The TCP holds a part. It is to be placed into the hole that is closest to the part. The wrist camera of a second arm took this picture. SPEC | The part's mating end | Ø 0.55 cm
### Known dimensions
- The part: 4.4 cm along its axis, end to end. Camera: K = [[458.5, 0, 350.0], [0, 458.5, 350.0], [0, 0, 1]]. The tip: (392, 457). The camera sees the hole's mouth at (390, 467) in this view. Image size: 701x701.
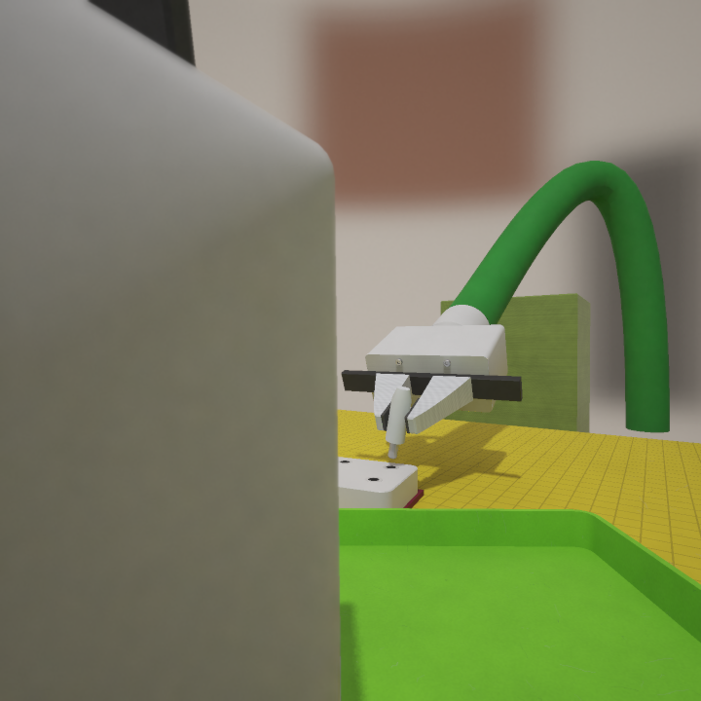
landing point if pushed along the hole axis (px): (392, 466)
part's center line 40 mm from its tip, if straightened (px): (392, 391)
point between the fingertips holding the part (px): (395, 424)
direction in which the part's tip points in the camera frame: [-0.14, 0.97, 0.18]
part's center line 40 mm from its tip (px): (402, 394)

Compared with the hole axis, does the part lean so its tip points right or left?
left

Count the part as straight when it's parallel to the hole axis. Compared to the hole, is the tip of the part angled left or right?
Left.

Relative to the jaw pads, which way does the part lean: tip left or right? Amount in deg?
left, 11°
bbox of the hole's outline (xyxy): [385, 465, 396, 468]

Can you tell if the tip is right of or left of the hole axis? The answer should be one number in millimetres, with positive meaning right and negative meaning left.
+1
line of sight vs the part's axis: 67°

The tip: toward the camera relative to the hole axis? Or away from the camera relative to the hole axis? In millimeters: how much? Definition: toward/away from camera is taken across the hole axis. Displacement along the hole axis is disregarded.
Hard to tell from this view: somewhere between 4 mm toward and 7 mm away. A closer look or another angle would help.

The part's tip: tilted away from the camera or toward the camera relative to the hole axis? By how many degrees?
away, 10°

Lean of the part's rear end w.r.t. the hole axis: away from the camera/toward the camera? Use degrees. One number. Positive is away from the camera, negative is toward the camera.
-10
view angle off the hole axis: 75°
